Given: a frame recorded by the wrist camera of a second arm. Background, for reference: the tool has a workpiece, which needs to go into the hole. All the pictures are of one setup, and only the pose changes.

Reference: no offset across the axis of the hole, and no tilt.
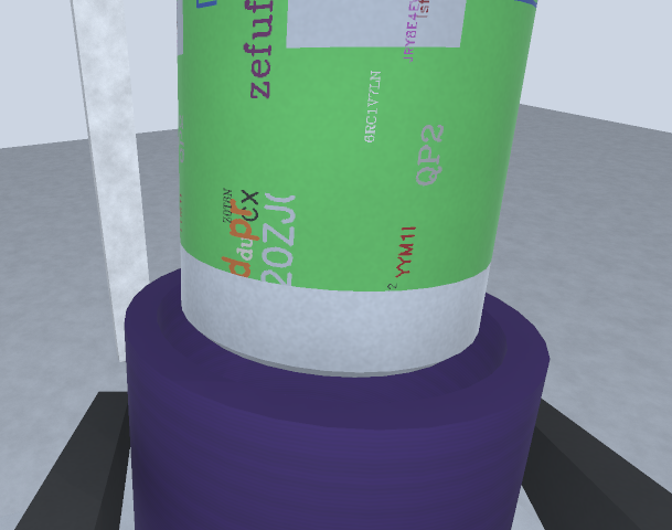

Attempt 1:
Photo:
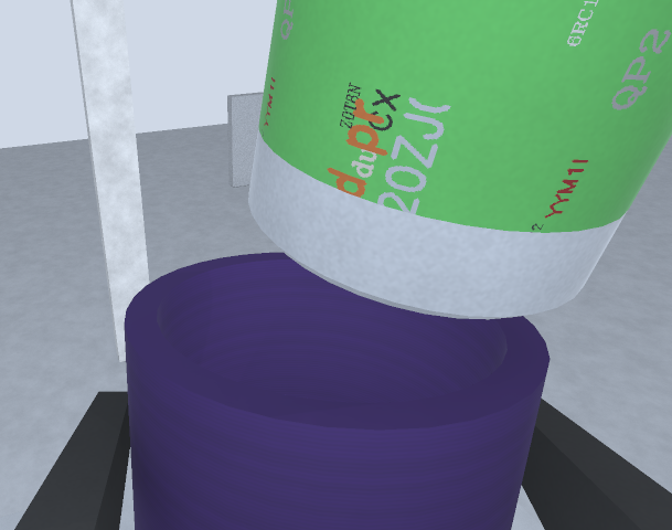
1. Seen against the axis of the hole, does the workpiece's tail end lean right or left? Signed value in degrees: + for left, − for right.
-9
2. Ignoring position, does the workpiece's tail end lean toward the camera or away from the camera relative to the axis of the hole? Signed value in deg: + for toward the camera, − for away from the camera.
12
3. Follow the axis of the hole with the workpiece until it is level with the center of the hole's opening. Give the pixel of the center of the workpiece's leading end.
[391, 323]
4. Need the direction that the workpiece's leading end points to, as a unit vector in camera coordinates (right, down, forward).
[-0.09, 0.84, 0.54]

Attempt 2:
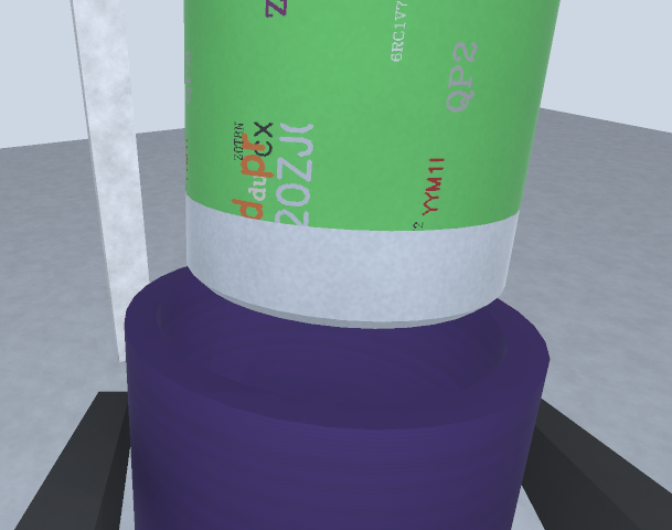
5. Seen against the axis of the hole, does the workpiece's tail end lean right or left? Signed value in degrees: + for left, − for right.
0
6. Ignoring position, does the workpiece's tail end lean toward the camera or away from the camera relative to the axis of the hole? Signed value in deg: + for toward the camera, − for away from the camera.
0
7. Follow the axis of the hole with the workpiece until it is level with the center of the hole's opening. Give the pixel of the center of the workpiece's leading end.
[331, 316]
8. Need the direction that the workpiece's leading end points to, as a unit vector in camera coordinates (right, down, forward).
[0.00, 0.95, 0.32]

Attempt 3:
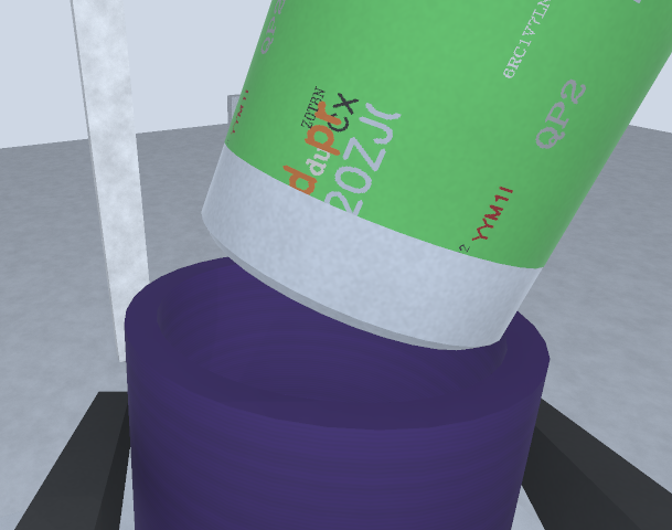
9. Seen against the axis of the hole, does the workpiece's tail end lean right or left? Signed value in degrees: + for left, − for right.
-18
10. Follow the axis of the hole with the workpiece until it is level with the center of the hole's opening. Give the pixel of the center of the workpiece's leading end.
[337, 320]
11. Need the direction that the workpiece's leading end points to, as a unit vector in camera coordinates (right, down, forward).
[-0.31, 0.88, 0.35]

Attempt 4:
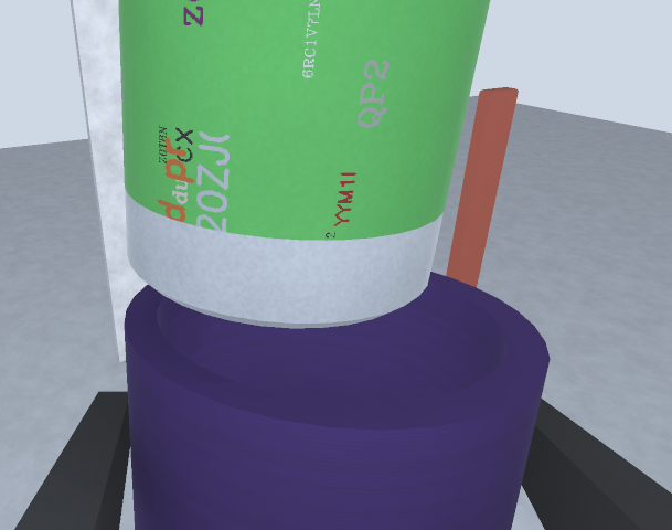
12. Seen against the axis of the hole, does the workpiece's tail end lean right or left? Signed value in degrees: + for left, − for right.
-3
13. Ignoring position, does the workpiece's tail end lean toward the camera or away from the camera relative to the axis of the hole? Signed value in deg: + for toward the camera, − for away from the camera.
5
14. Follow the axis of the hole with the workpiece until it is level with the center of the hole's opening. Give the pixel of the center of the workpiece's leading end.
[271, 310]
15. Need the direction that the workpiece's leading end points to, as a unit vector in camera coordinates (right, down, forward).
[-0.03, 0.91, 0.41]

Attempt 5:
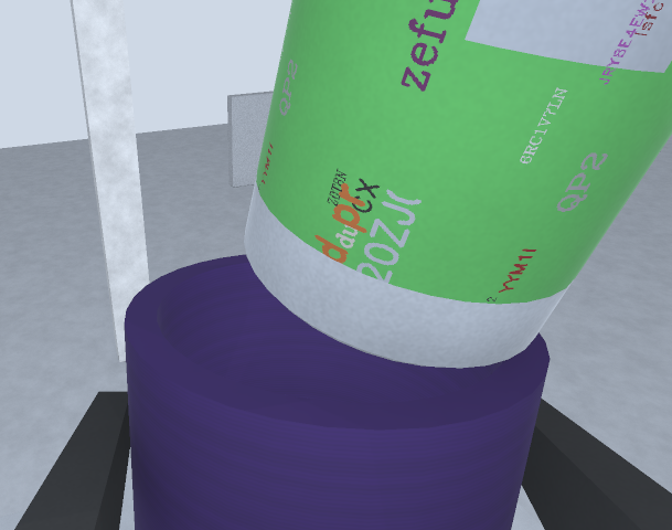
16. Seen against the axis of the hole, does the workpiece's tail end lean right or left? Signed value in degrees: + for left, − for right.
-12
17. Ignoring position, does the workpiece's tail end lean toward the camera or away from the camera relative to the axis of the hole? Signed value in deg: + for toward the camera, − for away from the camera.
15
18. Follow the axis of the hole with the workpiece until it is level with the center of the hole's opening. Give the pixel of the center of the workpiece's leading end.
[378, 308]
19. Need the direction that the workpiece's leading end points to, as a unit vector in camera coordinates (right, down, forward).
[-0.13, 0.80, 0.58]

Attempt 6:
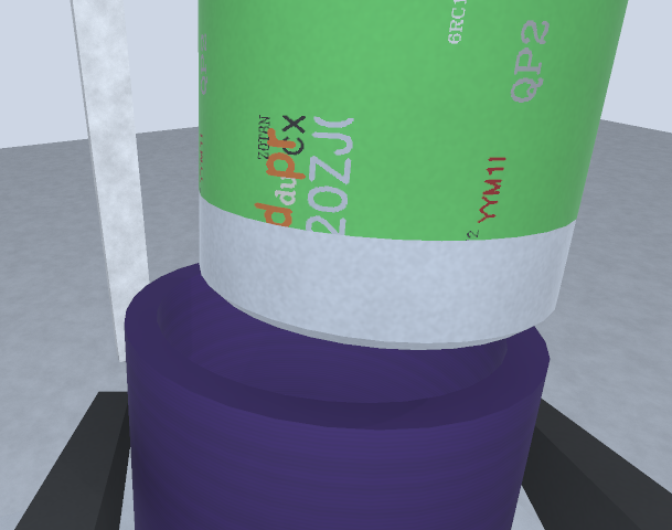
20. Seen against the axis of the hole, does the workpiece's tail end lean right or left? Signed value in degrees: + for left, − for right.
0
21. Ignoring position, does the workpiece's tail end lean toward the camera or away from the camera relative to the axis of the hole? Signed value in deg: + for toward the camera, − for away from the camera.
1
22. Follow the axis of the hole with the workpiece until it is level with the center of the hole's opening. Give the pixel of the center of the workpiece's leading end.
[357, 338]
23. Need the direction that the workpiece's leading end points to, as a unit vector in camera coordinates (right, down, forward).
[0.00, 0.94, 0.33]

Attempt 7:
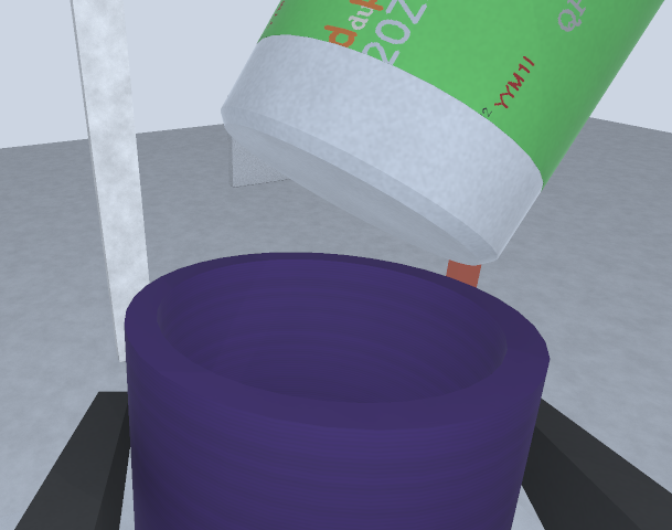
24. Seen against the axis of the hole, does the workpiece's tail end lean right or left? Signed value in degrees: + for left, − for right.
-26
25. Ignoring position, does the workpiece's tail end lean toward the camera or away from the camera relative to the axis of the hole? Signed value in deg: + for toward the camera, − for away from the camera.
-18
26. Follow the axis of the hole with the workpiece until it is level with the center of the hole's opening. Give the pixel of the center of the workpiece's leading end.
[334, 308]
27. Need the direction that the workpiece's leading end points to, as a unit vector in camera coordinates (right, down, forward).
[-0.49, 0.86, 0.11]
